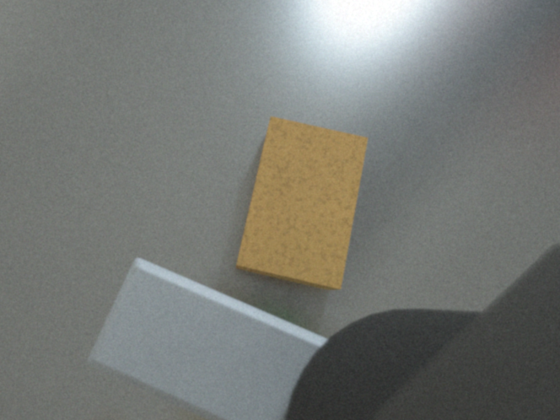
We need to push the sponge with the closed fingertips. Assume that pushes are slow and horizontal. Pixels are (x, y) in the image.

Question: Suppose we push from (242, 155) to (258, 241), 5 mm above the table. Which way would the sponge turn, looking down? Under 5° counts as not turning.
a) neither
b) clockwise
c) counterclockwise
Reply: c
